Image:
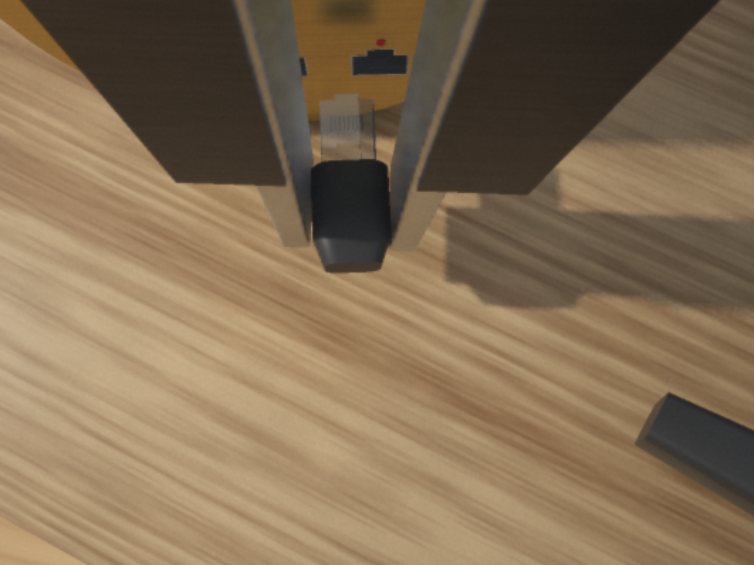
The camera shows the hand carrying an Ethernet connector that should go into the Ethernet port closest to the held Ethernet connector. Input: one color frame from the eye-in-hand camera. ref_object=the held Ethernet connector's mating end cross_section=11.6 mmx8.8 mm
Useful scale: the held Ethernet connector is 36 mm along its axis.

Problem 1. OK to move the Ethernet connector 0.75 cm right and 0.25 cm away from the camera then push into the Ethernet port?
No. Tilt the Ethernet connector's tail end 2 deg left, pivoting on its tip. Twist it 2 deg counterclockwise, as seen from its tail end. Then make that move, and slide it straight in.
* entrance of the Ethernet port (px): (379, 65)
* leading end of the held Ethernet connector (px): (346, 106)
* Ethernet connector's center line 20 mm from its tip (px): (349, 194)
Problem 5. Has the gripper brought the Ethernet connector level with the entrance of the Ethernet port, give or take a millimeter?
no
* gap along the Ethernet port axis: 1.08 cm
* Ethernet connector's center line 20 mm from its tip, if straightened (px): (346, 194)
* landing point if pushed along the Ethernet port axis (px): (346, 59)
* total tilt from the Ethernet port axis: 2 deg
